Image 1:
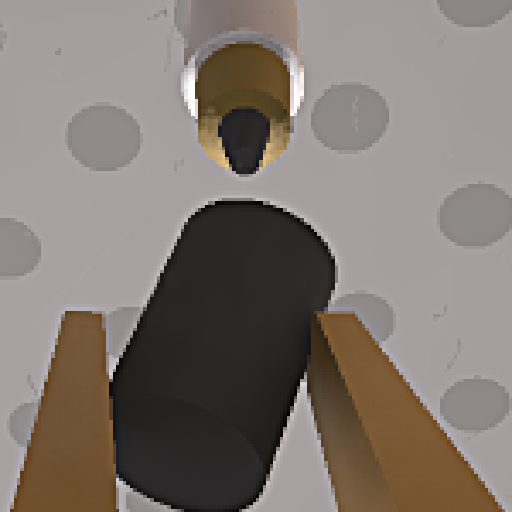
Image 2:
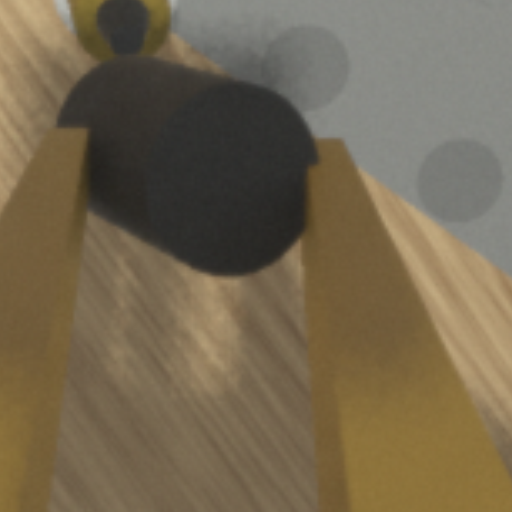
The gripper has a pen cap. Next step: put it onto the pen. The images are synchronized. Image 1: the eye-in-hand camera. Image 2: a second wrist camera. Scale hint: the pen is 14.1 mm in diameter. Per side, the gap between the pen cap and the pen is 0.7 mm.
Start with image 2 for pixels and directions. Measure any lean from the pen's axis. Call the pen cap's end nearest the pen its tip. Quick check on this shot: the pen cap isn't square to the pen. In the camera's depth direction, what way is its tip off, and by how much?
Away from the camera, 10°

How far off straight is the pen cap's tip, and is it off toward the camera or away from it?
10°, away from the camera

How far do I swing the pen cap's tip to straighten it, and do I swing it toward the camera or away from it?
10°, toward the camera

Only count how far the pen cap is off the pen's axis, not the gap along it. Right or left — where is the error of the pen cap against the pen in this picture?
Left

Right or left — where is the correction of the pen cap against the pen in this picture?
Right

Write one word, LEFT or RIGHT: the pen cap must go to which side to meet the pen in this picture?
RIGHT

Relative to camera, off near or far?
Far

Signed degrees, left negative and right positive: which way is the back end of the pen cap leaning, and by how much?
+18°
